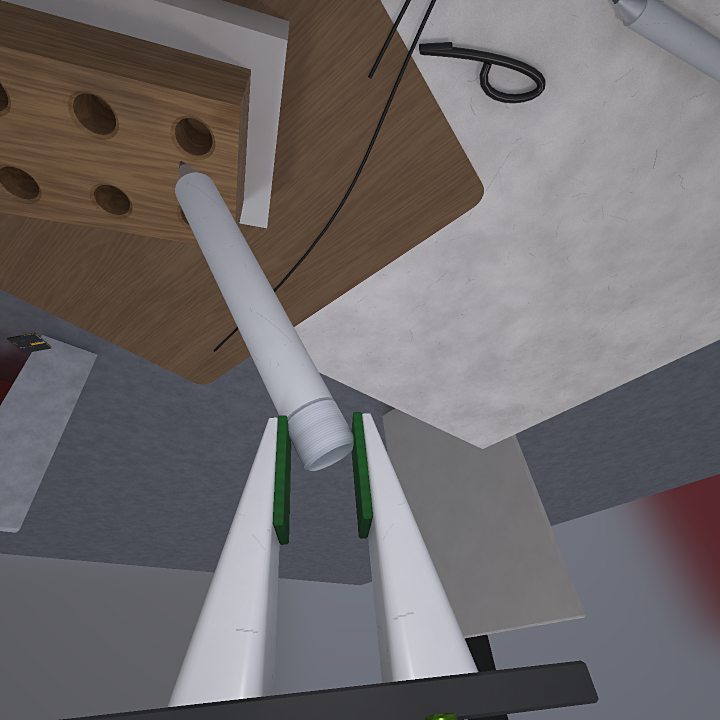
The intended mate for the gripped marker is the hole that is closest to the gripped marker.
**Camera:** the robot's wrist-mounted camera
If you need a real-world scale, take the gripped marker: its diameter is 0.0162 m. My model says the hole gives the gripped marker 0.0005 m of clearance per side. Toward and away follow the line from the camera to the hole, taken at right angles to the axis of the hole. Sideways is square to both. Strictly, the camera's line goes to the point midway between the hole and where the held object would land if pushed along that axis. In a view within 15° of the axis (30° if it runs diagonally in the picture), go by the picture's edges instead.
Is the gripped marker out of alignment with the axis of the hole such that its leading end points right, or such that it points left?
left
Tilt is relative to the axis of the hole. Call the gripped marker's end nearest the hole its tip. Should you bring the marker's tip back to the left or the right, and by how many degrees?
The right, 25°
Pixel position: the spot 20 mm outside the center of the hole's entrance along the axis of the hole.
(185, 156)
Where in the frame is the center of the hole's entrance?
(193, 138)
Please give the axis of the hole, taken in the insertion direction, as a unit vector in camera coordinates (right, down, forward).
[-0.09, -0.76, 0.65]
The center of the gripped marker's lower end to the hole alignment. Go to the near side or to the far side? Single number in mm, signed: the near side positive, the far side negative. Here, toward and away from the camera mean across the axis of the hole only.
-0.8
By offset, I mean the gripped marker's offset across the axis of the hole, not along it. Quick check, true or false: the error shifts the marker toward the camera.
True
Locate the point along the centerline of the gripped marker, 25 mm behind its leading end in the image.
(199, 197)
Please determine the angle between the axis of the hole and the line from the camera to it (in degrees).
25
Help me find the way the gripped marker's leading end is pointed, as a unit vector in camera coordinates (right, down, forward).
[-0.48, -0.77, 0.43]
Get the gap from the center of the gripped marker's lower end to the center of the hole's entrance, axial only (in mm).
28.2
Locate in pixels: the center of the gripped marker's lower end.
(181, 162)
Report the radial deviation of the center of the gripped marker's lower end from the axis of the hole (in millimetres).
0.9
